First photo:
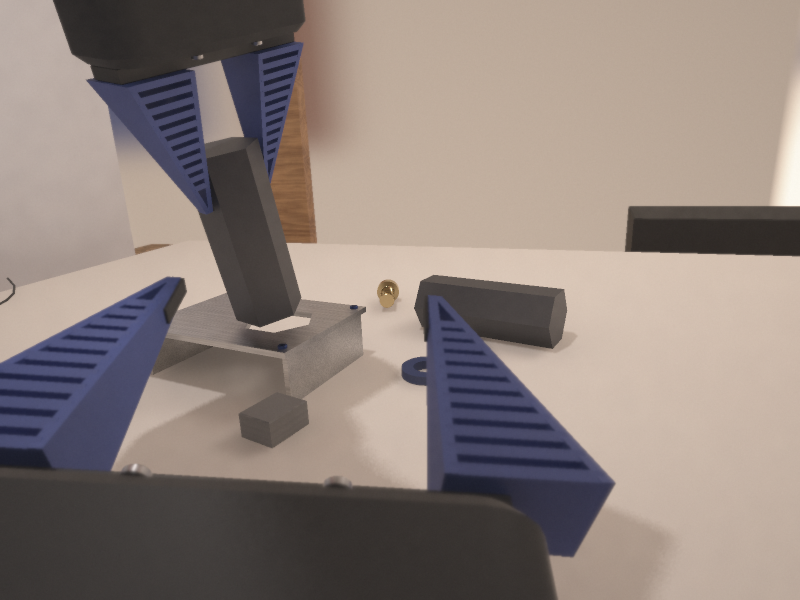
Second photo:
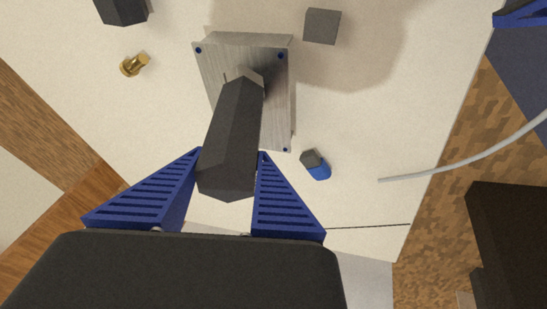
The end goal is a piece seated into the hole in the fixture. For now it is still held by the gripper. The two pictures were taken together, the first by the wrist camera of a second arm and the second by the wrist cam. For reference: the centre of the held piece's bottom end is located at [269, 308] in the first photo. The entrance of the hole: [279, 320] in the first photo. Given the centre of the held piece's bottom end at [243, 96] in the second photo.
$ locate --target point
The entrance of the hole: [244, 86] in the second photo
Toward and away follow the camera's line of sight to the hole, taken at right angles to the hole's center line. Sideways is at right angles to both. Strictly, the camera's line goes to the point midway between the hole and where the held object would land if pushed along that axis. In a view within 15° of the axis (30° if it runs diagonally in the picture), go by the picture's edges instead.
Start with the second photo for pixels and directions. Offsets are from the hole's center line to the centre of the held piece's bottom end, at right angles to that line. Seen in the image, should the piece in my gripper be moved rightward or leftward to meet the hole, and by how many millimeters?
Leftward, 4.5 mm

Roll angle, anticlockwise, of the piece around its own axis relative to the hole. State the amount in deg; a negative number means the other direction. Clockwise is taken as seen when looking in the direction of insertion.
-8

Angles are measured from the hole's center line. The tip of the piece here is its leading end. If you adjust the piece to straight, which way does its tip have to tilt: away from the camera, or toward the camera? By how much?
Toward the camera, 10 degrees

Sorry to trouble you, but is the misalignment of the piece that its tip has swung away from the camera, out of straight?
Yes

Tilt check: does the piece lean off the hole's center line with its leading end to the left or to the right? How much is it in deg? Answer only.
left, 11°

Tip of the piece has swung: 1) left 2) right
1

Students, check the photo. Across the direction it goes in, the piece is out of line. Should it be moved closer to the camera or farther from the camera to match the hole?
Closer

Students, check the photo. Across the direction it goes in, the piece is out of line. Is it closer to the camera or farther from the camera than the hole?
Farther
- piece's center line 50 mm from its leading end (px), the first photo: [245, 231]
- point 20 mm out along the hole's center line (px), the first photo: [276, 288]
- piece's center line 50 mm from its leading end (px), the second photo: [236, 133]
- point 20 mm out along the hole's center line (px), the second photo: [235, 98]
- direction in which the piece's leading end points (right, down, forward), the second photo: [0.03, -0.72, 0.69]
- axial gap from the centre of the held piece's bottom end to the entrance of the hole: 7.2 mm
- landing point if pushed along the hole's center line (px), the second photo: [246, 91]
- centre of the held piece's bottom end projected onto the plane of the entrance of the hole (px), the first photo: [271, 320]

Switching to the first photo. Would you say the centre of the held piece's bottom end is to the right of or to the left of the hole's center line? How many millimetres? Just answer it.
left, 5.1 mm

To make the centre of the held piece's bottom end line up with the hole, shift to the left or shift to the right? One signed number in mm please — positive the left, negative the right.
-5.1

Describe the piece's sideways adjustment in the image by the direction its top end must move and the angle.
Right, 9°

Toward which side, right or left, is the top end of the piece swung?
left
